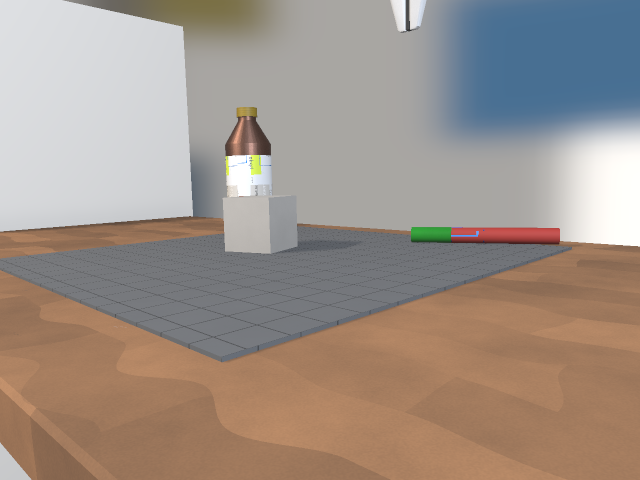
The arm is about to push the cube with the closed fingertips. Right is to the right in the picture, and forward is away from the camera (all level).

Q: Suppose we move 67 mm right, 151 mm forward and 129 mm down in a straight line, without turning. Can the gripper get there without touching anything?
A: Yes.
